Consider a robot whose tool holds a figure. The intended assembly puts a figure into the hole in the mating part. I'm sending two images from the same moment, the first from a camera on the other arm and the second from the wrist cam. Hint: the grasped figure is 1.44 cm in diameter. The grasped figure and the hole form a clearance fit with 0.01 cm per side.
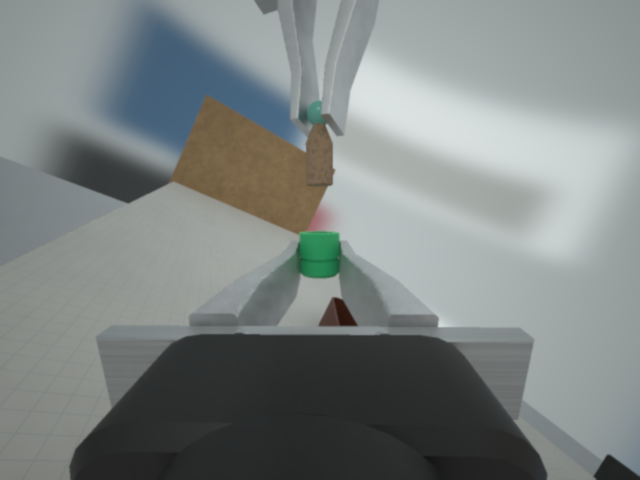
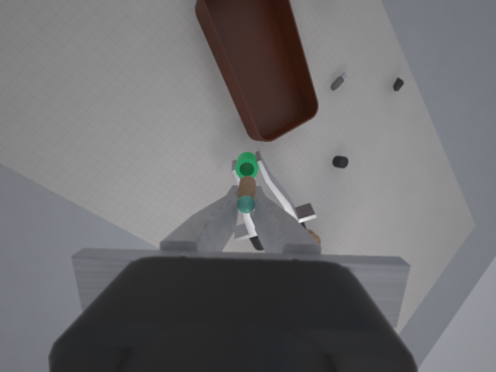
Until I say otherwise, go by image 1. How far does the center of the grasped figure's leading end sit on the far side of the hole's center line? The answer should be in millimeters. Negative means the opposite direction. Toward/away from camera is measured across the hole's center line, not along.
-3
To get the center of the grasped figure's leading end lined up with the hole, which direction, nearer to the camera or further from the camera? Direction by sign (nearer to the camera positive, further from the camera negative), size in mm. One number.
-3
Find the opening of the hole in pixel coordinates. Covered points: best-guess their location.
x=319, y=232
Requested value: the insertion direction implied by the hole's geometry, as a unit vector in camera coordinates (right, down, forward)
[0.00, 1.00, 0.10]
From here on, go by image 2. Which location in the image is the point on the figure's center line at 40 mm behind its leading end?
x=246, y=206
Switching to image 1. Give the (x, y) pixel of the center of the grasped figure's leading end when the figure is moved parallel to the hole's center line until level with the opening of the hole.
x=319, y=232
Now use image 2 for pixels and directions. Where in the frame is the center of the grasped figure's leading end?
x=247, y=183
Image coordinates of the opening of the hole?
x=246, y=169
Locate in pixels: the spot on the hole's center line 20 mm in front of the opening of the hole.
x=246, y=177
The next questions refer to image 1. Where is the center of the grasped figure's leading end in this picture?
x=319, y=185
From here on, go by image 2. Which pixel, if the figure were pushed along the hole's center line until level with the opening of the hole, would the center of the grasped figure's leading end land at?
x=248, y=172
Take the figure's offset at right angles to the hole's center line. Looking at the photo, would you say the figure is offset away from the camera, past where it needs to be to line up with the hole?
Yes
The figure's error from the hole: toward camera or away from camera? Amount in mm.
Away from camera, 3 mm.
